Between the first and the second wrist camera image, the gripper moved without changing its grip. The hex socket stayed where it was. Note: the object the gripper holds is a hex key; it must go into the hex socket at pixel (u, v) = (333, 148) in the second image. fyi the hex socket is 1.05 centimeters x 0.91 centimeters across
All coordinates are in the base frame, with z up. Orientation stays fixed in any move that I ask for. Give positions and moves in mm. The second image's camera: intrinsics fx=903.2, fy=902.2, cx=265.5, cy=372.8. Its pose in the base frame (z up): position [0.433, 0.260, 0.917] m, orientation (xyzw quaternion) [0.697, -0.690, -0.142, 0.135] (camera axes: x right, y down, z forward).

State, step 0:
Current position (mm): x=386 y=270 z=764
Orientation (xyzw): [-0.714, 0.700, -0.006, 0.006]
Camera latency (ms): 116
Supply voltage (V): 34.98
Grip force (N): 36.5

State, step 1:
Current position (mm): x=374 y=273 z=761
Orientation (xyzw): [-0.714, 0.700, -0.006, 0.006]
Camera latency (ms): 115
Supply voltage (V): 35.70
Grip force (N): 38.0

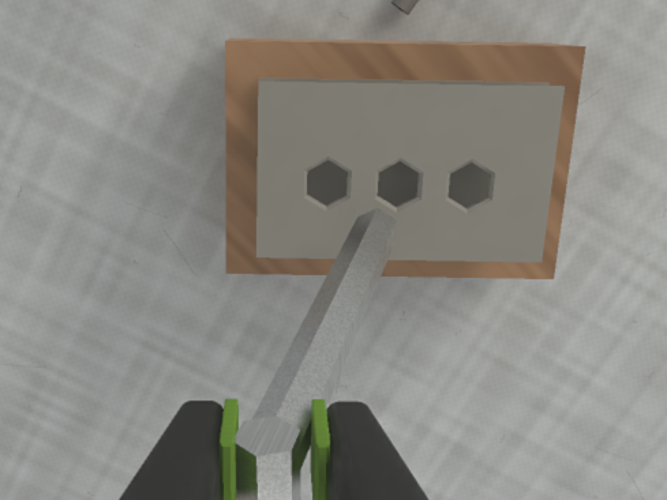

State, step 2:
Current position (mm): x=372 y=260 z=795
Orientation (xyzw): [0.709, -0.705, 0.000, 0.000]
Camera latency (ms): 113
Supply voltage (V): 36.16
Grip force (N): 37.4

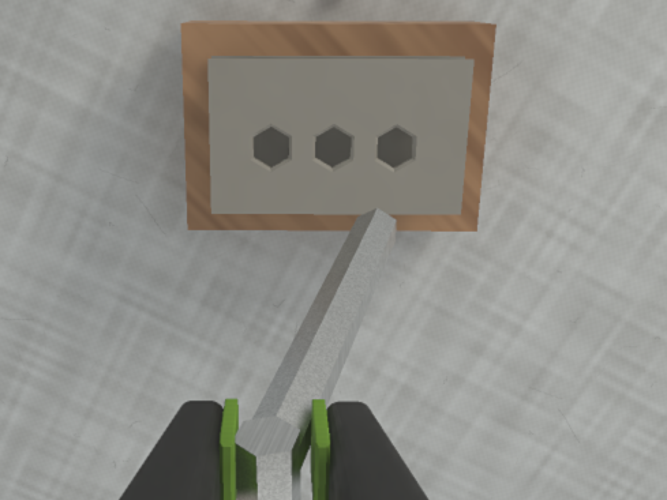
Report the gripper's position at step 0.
x=386 y=270 z=764
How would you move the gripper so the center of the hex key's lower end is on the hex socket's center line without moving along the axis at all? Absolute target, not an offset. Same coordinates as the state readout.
x=382 y=267 z=795
